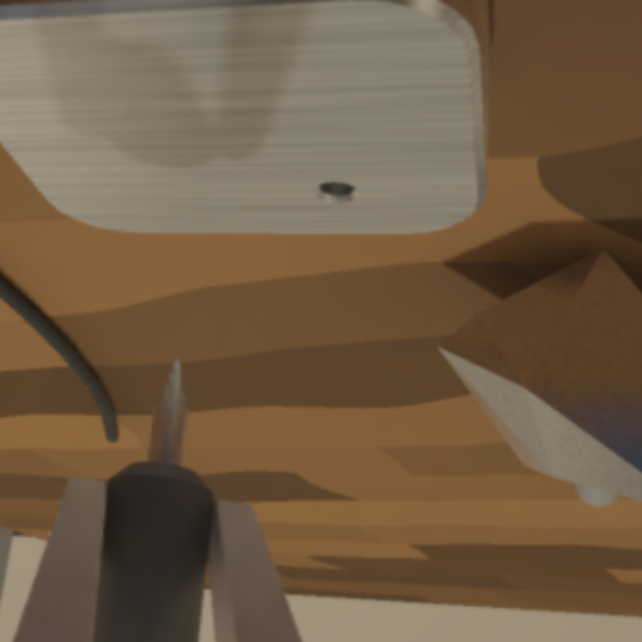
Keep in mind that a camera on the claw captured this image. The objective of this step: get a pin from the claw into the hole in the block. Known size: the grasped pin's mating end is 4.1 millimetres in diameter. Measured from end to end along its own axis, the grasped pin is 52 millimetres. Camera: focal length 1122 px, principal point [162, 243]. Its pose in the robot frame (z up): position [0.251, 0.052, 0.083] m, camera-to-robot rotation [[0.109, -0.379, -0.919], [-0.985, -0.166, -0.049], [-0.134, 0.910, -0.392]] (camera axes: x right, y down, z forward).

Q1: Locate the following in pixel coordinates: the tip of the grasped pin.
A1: [177, 360]

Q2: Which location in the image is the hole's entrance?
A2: [336, 192]

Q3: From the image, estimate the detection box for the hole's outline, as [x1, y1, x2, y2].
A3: [318, 184, 354, 200]

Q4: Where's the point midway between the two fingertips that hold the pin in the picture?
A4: [157, 509]

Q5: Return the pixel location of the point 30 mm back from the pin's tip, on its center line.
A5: [143, 621]

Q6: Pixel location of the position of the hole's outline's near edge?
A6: [338, 184]

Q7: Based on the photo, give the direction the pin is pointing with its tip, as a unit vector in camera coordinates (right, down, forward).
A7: [0.13, -0.90, 0.42]

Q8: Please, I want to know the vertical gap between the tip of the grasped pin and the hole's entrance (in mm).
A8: 22.3 mm

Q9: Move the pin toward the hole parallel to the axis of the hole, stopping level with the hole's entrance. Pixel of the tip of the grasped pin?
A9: [199, 194]

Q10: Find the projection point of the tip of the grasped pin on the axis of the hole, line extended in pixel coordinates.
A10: [322, 366]

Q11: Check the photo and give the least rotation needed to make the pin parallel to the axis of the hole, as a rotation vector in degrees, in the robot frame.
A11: [0, -2, 0]

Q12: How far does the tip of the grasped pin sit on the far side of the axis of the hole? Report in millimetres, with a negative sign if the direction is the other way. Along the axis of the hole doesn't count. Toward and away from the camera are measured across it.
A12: 4.5

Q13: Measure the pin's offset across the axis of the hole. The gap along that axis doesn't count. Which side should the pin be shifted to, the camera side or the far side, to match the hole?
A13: The camera side, 4.5 mm.

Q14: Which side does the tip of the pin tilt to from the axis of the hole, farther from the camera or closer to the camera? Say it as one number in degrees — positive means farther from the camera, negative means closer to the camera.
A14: 2

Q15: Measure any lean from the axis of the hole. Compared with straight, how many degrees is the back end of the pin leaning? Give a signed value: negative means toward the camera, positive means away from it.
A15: -2°

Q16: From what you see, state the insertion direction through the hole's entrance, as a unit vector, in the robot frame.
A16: [0.00, 0.00, -1.00]

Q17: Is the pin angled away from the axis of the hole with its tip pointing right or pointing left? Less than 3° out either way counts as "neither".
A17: neither

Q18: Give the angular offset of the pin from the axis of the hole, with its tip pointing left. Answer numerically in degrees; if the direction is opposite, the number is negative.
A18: 1

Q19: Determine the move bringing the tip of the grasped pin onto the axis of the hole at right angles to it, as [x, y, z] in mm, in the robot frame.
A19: [6.9, -16.1, 0.0]

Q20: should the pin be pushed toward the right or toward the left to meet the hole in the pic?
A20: toward the right

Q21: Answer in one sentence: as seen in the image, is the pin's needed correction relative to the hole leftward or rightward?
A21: Its needed correction is rightward.

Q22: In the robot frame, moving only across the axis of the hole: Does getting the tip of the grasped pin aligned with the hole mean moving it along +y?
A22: No

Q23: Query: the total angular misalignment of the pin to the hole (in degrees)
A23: 2°

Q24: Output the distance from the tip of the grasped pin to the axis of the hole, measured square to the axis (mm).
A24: 17.5 mm
